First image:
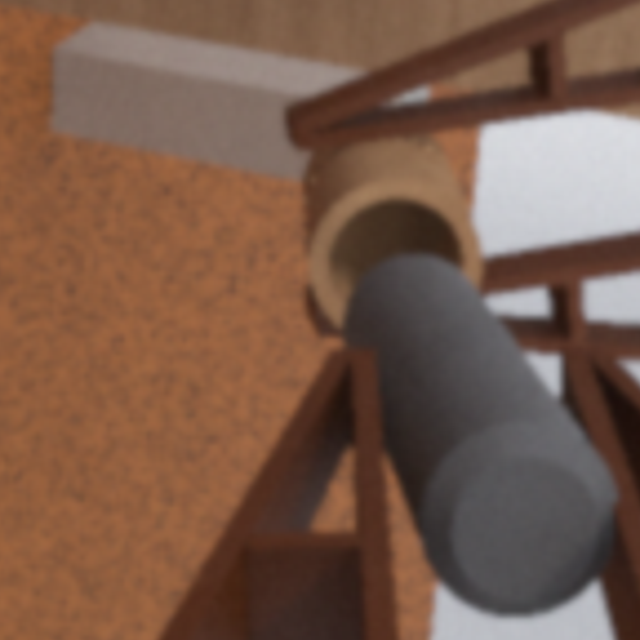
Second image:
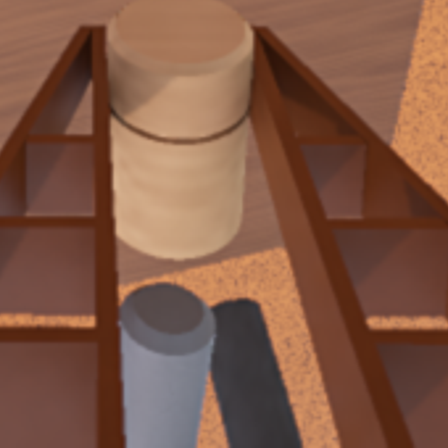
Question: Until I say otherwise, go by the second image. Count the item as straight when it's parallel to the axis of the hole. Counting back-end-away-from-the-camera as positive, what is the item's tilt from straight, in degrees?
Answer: -4 degrees
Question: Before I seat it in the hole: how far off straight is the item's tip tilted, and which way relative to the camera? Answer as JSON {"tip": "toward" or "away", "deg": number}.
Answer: {"tip": "away", "deg": 4}
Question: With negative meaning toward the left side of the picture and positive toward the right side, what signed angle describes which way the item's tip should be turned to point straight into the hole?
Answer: -5°
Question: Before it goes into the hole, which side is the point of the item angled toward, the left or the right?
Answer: It's angled toward the right.
